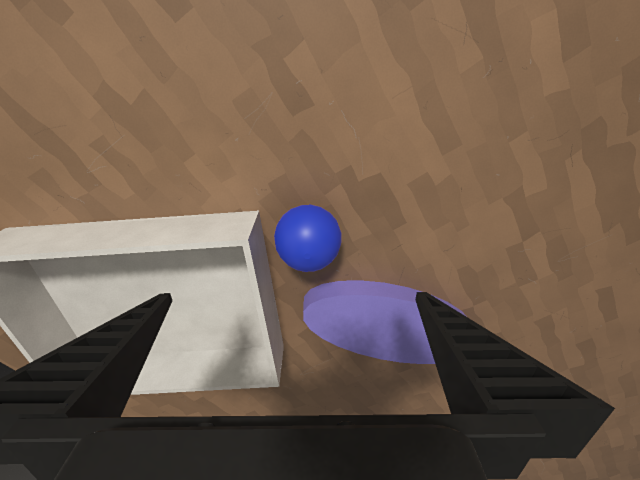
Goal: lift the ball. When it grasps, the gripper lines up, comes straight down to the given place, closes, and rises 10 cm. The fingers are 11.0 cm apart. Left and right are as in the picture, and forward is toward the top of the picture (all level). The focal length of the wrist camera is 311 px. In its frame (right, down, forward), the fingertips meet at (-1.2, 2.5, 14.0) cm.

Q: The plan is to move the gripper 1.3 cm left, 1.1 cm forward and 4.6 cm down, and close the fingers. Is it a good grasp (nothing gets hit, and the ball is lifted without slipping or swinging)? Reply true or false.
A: false

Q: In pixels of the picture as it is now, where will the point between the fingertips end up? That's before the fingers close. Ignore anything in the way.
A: (274, 227)

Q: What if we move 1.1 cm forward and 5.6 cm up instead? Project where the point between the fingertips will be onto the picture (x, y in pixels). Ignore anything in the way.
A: (280, 397)

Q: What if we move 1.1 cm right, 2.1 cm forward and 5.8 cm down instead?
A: (317, 202)

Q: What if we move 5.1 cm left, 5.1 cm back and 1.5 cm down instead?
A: (210, 348)

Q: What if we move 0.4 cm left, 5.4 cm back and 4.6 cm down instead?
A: (295, 313)

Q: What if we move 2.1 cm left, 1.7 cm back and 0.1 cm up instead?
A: (251, 325)

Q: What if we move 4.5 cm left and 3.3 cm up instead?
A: (164, 357)

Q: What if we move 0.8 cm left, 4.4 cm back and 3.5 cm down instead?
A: (287, 313)
